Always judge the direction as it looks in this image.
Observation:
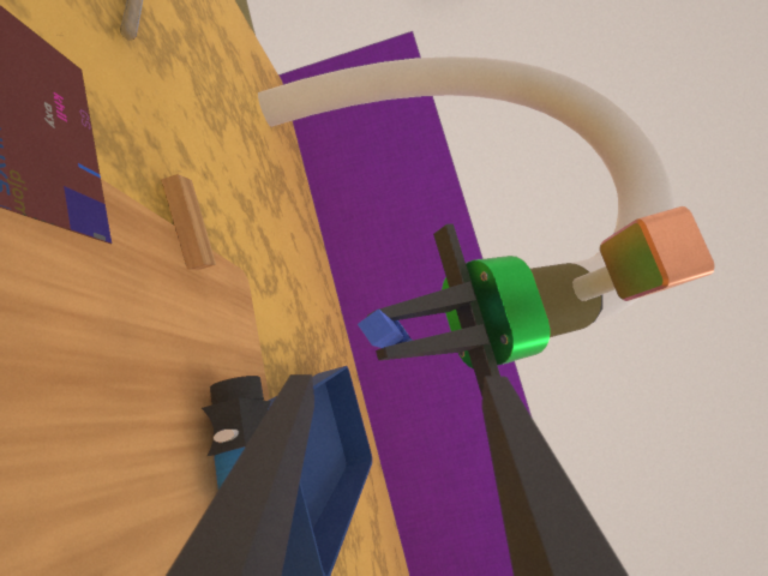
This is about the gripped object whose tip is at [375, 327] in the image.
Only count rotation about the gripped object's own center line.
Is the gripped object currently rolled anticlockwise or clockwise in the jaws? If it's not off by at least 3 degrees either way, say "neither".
anticlockwise

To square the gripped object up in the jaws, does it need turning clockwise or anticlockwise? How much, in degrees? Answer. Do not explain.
clockwise, 20 degrees
